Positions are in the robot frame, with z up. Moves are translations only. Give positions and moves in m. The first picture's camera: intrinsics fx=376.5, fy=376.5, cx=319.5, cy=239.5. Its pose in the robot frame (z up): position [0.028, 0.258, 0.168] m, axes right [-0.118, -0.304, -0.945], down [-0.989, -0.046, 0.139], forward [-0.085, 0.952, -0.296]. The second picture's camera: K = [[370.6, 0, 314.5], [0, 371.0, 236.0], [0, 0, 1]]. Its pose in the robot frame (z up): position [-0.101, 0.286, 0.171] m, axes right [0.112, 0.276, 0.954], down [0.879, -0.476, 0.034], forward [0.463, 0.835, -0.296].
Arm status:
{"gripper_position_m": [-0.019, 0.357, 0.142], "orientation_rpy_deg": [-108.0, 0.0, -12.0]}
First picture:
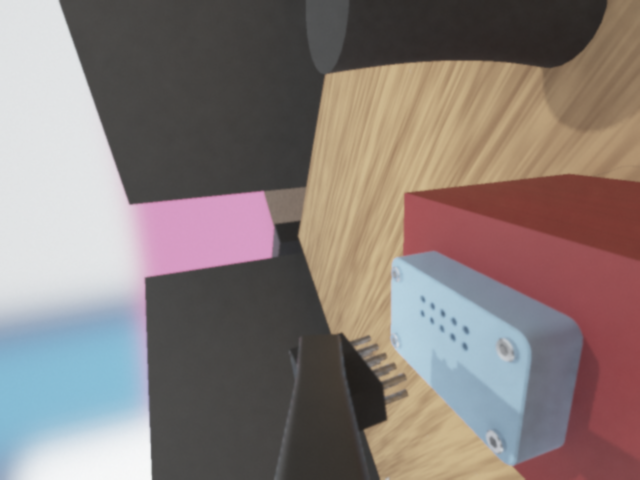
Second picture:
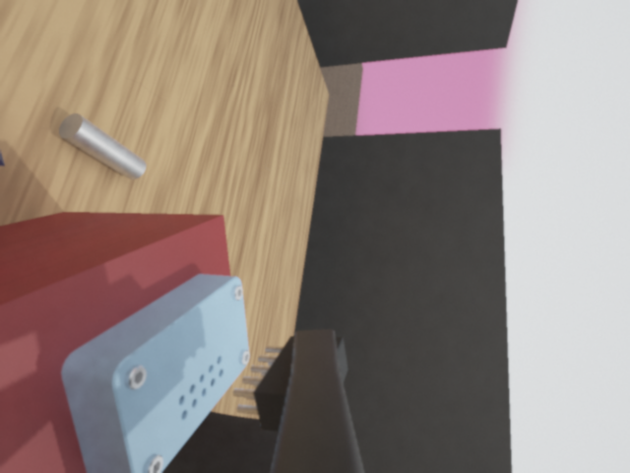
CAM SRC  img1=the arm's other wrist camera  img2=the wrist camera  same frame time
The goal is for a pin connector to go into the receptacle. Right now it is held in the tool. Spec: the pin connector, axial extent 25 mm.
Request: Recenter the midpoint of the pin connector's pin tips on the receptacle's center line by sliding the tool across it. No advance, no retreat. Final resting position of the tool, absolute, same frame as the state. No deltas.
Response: [-0.011, 0.357, 0.142]
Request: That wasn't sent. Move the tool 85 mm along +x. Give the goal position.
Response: [0.066, 0.357, 0.142]
